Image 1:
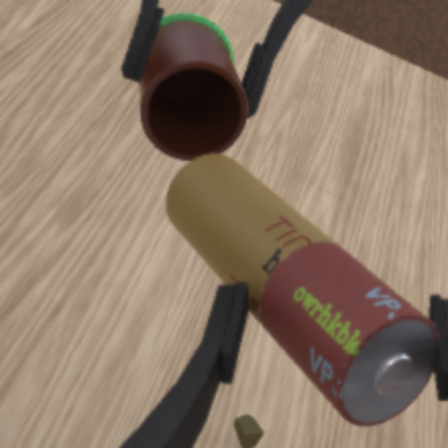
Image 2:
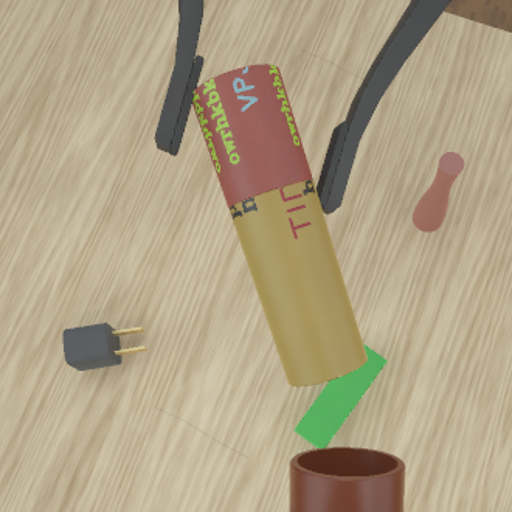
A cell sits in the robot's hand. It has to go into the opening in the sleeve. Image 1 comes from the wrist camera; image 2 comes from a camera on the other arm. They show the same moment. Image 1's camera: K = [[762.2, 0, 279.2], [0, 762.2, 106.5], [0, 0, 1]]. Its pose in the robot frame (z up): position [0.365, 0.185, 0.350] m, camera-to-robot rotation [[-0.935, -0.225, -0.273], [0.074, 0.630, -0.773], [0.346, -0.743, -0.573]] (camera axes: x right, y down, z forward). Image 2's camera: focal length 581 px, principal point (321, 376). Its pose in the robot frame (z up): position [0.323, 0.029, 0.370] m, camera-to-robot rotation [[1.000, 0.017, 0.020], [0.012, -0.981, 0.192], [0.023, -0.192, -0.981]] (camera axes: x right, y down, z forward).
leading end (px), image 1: (206, 194)
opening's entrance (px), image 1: (194, 112)
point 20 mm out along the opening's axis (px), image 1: (201, 144)
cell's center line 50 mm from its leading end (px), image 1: (323, 306)
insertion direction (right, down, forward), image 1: [-0.18, -0.36, 0.92]
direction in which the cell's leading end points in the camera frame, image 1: [-0.50, -0.32, 0.80]
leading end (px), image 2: (328, 371)
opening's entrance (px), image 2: (347, 461)
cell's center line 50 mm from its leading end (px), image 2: (263, 172)
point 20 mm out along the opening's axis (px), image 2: (349, 377)
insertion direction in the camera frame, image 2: [-0.02, 0.99, 0.13]
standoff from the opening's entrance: 19.8 mm
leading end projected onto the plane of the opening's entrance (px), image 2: (326, 447)
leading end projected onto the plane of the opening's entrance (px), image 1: (199, 159)
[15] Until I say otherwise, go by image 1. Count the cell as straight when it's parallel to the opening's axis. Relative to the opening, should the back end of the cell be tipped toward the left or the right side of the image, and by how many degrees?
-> Toward the left side, 19.5 degrees
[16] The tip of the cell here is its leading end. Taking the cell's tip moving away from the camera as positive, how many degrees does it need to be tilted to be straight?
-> 3.2°
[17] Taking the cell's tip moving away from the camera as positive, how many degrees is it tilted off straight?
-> -3.2°
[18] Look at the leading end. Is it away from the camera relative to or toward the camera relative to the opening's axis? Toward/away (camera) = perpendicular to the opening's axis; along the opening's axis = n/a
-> away
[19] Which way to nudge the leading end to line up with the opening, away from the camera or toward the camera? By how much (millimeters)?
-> toward, 12.9 mm
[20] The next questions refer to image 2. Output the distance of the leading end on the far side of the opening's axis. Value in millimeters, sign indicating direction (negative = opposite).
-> 11.9
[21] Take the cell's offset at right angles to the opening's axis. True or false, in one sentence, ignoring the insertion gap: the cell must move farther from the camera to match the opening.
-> False, it must not move farther from the camera.
